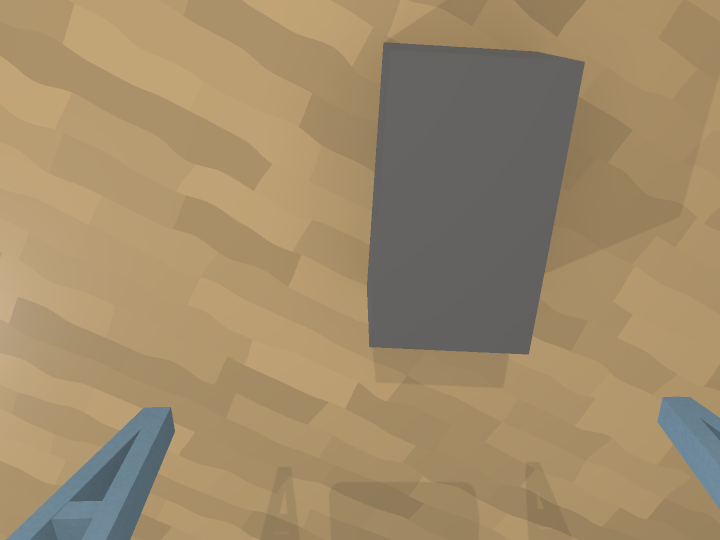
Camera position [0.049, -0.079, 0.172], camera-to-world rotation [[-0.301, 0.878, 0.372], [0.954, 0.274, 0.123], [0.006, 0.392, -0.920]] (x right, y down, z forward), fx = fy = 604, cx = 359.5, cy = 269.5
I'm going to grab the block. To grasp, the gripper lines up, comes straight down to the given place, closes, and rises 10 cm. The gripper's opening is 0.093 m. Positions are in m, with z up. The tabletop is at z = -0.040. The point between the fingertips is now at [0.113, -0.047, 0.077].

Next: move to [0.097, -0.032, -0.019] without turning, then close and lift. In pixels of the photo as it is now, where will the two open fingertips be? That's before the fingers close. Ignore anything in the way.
[308, 211] and [589, 205]

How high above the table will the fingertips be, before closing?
0.021 m

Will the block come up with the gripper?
Yes
